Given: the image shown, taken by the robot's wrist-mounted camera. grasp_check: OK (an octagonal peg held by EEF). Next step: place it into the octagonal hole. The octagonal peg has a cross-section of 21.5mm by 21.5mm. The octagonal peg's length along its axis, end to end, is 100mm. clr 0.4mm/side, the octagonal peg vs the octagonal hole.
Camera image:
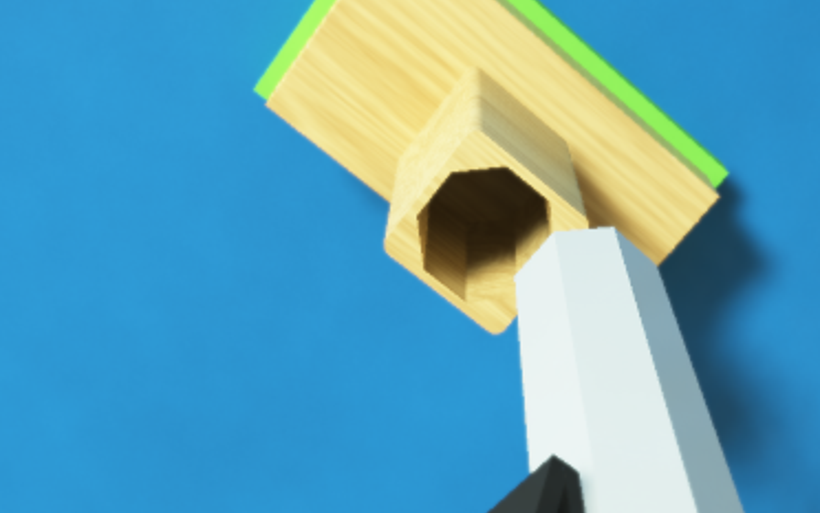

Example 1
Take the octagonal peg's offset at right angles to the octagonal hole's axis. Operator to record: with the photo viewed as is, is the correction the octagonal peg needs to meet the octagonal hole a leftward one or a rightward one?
Leftward
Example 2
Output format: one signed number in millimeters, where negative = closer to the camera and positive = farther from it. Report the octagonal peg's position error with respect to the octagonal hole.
4.6
